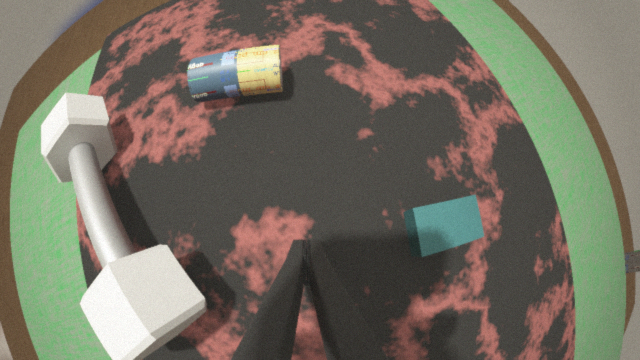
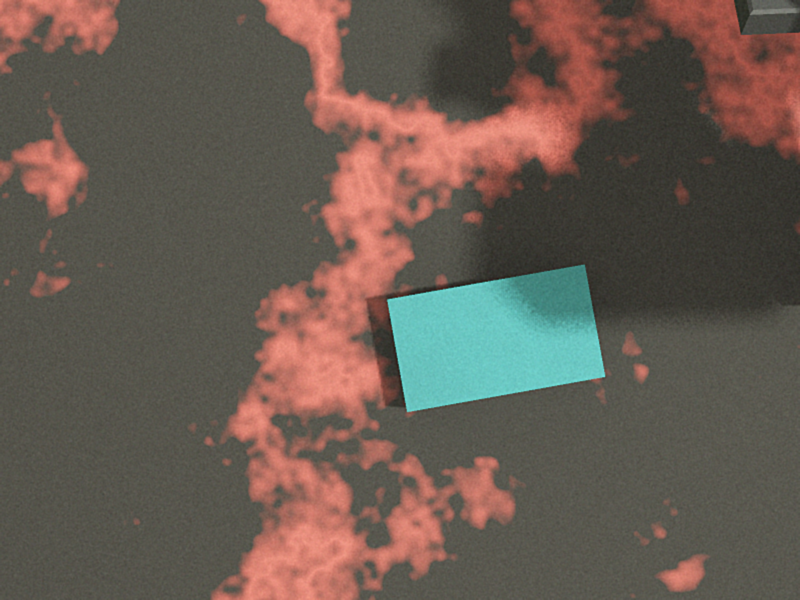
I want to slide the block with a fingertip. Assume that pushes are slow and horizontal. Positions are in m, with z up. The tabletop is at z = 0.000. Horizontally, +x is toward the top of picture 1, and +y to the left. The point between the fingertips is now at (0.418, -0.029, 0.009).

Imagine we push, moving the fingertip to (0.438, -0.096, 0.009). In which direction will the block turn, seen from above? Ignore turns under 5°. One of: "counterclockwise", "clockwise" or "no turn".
clockwise
